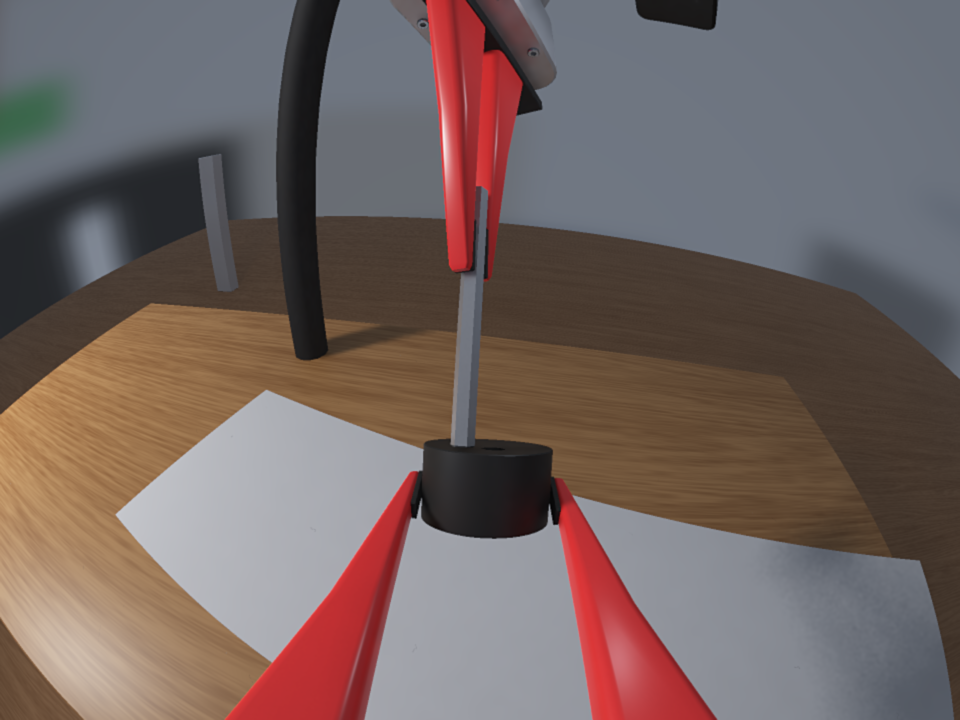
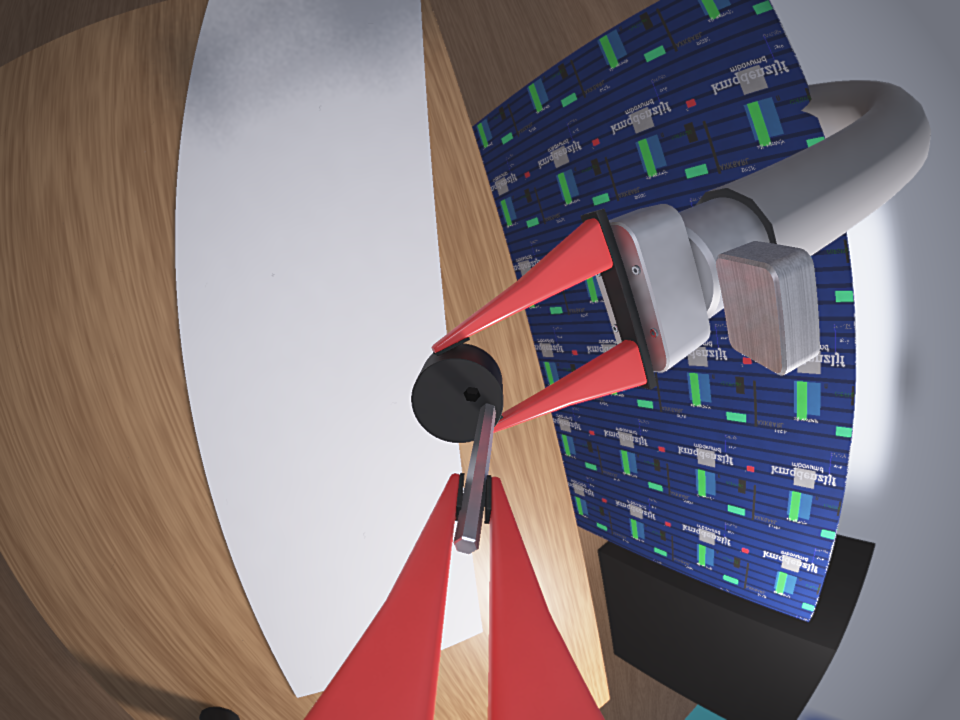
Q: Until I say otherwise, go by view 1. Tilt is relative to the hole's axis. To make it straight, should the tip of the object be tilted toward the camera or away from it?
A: The tip should be tilted 3° away from the camera.
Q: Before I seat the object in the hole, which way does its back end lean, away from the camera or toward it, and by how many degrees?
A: Away from the camera, by 3 degrees.
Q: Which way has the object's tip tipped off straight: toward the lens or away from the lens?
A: Toward the lens, by 3°.
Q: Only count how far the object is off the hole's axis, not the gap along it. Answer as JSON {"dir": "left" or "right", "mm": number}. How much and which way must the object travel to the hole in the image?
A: {"dir": "right", "mm": 9}
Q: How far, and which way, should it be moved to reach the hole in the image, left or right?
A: 9 mm right
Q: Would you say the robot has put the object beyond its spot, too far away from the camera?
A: No
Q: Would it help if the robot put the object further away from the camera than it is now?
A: Yes
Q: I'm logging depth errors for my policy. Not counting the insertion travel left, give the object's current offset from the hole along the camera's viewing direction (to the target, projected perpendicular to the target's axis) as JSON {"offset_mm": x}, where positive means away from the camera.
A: {"offset_mm": -4}
